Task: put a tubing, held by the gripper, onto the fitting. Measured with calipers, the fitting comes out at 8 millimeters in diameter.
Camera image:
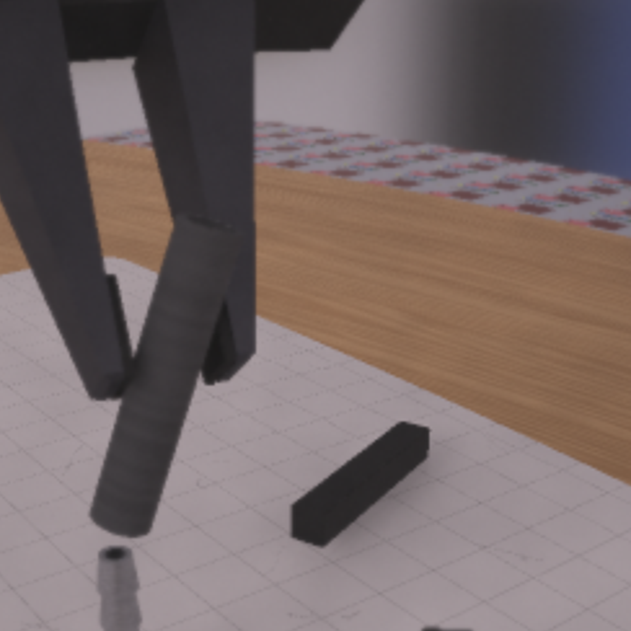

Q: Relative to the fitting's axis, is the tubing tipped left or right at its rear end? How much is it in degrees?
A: right, 19 degrees

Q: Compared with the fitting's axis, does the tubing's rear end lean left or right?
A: right

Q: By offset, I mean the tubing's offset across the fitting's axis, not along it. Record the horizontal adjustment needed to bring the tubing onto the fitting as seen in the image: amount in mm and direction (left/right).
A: 1 mm left

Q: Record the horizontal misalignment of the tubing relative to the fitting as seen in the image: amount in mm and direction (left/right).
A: 1 mm right

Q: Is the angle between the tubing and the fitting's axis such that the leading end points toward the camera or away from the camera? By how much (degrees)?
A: toward, 3 degrees

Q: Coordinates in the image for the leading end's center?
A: [119, 522]

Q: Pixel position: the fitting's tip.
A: [115, 553]

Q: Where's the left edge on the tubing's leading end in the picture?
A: [88, 515]

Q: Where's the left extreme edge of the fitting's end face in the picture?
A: [98, 555]

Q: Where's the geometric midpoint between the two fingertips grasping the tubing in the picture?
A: [172, 381]

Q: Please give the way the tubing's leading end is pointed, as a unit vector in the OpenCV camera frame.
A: [-0.31, 0.88, 0.37]

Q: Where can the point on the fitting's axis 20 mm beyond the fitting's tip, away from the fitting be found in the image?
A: [107, 453]

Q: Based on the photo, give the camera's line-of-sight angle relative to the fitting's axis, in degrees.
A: 59 degrees

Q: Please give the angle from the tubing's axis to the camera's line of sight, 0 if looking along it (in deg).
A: 65 degrees

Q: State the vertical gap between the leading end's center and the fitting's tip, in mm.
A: 7 mm

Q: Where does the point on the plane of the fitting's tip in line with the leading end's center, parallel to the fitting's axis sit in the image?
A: [122, 554]
